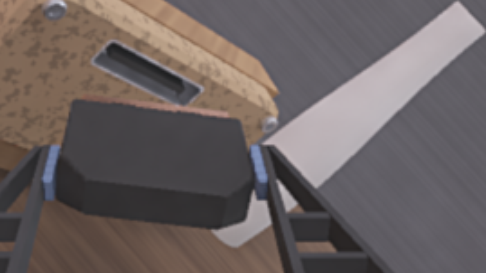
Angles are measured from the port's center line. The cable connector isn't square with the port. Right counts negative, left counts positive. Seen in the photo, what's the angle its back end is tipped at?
10°
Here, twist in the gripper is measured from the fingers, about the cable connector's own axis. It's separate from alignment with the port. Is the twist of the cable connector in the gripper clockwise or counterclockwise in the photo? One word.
clockwise
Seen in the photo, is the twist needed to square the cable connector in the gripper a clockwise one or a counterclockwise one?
It's a counterclockwise twist.
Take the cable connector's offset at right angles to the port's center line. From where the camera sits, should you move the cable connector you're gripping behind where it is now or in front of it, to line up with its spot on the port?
Behind
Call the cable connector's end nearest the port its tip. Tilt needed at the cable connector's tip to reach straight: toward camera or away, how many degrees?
Toward, 28°
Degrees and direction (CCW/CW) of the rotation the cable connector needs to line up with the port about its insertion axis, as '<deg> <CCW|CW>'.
34 CW
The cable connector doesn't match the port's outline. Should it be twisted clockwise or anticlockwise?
clockwise
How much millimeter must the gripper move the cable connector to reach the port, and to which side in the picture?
3.3 mm to the right
